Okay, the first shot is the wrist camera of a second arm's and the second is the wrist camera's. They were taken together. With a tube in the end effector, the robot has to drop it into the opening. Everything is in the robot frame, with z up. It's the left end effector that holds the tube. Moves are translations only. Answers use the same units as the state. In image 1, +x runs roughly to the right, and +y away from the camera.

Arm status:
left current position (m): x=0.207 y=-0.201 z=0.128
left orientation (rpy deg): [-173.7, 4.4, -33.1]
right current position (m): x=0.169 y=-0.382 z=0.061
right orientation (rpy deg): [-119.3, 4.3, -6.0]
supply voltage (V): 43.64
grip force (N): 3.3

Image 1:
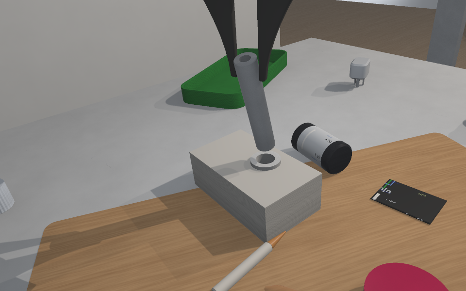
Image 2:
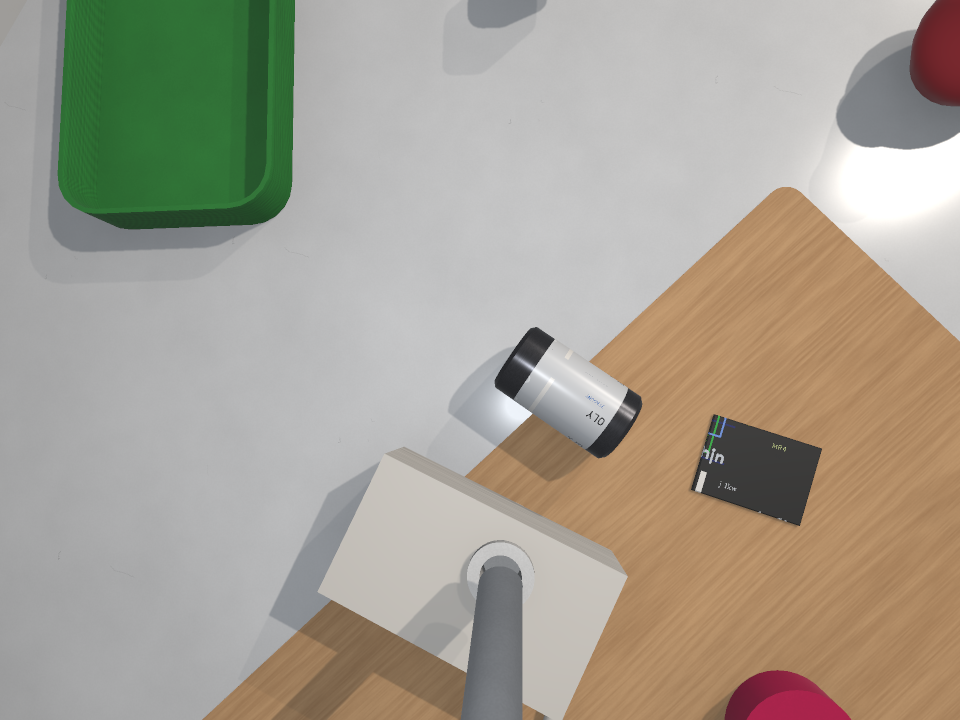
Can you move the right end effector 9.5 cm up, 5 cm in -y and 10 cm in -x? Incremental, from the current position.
x=-0.100 y=-0.050 z=0.095
